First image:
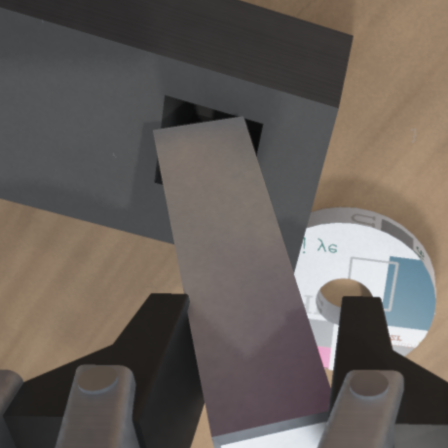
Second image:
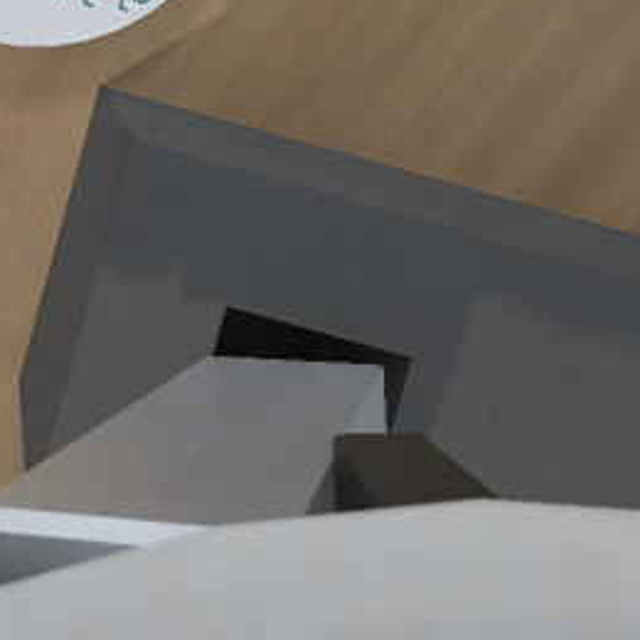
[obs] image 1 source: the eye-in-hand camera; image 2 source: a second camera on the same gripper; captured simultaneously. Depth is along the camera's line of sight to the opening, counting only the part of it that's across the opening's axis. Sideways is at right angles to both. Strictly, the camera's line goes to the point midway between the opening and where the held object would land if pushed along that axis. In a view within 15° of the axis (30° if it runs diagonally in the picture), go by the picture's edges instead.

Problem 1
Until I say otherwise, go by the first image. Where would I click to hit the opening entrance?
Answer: [207, 154]
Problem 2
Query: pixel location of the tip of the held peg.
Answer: [204, 157]
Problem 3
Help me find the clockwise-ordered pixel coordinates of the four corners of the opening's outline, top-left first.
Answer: [164, 94], [263, 123], [246, 207], [154, 182]
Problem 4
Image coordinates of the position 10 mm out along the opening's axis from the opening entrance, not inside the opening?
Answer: [195, 178]
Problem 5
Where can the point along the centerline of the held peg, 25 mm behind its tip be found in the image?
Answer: [226, 244]
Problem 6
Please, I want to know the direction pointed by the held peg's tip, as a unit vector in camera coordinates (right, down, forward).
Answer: [-0.28, -0.74, 0.61]
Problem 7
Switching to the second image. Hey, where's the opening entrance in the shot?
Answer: [293, 424]
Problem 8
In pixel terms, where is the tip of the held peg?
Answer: [297, 449]
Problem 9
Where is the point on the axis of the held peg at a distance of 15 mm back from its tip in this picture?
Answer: [276, 481]
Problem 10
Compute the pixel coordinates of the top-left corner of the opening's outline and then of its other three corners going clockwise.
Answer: [226, 305], [412, 357], [361, 543], [175, 490]
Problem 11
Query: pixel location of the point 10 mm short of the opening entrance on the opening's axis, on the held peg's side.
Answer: [318, 464]
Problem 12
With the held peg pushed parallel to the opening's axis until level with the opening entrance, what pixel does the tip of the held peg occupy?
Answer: [289, 434]
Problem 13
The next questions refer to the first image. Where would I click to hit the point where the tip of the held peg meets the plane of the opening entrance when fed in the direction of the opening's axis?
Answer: [208, 149]
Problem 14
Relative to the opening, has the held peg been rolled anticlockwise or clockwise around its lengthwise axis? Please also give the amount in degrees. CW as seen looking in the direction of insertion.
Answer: anticlockwise, 17°
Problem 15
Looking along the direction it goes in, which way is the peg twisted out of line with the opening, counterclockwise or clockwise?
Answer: It's twisted 17° counterclockwise out of line.
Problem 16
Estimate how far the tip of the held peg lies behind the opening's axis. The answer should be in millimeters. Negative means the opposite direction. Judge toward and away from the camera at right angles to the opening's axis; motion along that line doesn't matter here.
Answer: -1.1
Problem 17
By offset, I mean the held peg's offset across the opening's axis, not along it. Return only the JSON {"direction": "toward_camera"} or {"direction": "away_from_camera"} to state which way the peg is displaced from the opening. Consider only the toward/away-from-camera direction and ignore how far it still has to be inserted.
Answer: {"direction": "toward_camera"}
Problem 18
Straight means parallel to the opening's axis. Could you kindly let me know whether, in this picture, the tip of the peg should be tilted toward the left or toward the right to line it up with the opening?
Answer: The tip should be tilted toward the right.
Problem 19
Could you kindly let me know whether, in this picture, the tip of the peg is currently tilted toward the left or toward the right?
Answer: The tip is tilted toward the left.
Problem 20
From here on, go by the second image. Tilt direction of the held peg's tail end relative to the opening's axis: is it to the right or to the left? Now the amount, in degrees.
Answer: left, 11°
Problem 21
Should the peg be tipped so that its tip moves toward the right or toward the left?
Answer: Its tip should move toward the left.
